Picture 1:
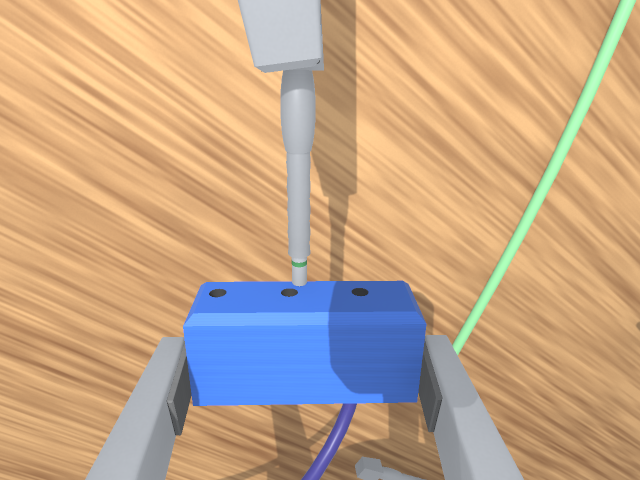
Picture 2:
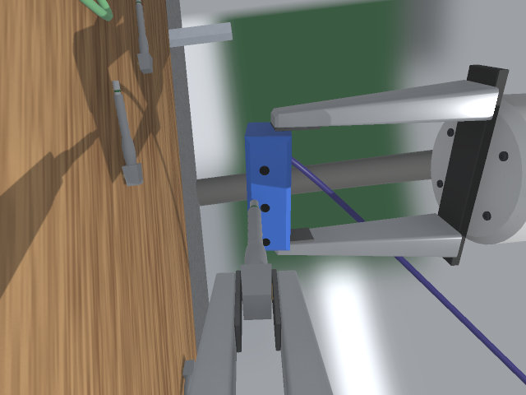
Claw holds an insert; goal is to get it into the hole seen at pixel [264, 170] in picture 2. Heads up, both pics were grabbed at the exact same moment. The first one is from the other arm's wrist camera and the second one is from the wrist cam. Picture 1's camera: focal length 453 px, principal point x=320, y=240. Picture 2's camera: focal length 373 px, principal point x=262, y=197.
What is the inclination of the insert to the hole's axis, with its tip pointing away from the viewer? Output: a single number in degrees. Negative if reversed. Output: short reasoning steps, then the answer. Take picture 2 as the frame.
Tip at x=254, y=203
50 mm back along its center line: x=255, y=262
If it were straight, that would be at x=248, y=262
The difference has a component of 0.4 px toward the viewer
At about 2.19 px/mm, that's 0.4 / 2.19 = 0.2 mm
Its rear end leans asin(0.2 / 50) = 0° that way
Final answer: 0
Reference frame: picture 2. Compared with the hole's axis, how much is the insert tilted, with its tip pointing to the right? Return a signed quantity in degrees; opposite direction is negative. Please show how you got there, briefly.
Tip at x=254, y=203
50 mm back along its center line: x=255, y=262
If it were straight, that would be at x=248, y=262
The difference has a component of 7.2 px to the right
At about 2.65 px/mm, that's 7.2 / 2.65 = 2.7 mm
Its rear end leans asin(2.7 / 50) = 3° that way, so its tip points to the left
Final answer: -3
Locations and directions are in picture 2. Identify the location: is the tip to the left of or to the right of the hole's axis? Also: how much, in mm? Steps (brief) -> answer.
Tip at x=254, y=203, hole at x=264, y=170
Gap along the axis ≈ 0.3 mm
Pushed straight in, it lands at x=254, y=203
Its miss has a component of 8.0 px to the left
Scale that way ≈ 2.05 px/mm
Offset = 8.0 / 2.05 = 3.9 mm
Final answer: 3.9 mm left
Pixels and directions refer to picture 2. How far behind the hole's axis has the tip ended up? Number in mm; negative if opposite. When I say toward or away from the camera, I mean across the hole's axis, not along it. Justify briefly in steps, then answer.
Picture 2: tip at x=254, y=203, hole at x=264, y=170
Picture 1: tip at x=299, y=282, hole at x=360, y=291
Let g be the gap along the axis, d the offset away from picture 2's camera, and s the offset to the right in picture 2
s ≈ -3.9 mm
In picture 2 it looks 16.4 mm out along the axis: 0.37 g + 0.93 d + 0.03 s = 16.4
In picture 1 it looks 1.7 mm out along the axis: 0.87 g - 0.03 d - 0.49 s = 1.7
Solving: g = 0.4 mm, d = 17.6 mm
Final answer: 17.6
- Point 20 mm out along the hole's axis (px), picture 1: x=363, y=226
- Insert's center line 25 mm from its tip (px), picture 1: x=298, y=203
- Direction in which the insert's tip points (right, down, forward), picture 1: [-0.01, 0.90, 0.44]
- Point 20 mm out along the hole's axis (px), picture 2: x=263, y=187
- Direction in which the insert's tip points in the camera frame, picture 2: [-0.04, -0.43, 0.90]
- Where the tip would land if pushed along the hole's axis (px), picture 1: x=299, y=283
